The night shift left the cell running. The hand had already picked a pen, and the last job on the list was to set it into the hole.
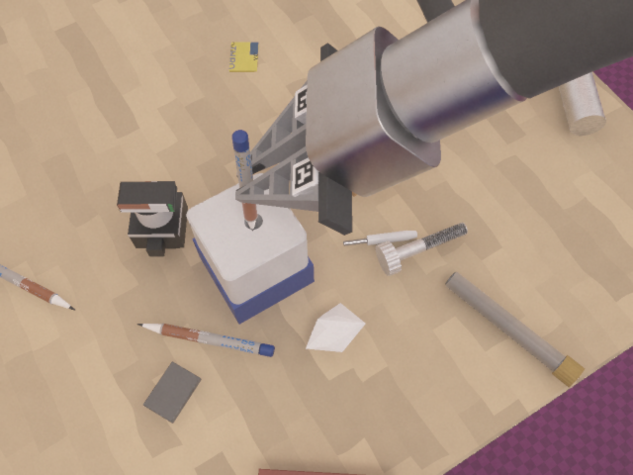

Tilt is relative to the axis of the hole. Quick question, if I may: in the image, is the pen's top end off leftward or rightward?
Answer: It is off 2° rightward.

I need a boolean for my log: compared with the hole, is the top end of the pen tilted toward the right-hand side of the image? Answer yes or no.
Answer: yes

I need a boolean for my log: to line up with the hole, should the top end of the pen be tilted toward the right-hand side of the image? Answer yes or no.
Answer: no

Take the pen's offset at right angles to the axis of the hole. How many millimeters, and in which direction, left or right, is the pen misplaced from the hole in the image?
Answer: 2 mm, left

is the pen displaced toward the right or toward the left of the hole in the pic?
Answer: toward the left

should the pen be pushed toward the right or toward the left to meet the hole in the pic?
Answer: toward the right

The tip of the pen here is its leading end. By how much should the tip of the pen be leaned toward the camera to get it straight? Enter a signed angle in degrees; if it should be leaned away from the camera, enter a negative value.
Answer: -2°

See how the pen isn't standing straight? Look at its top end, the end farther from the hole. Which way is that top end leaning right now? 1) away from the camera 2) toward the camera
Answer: 1

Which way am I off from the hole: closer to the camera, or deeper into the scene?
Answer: Closer to the camera.
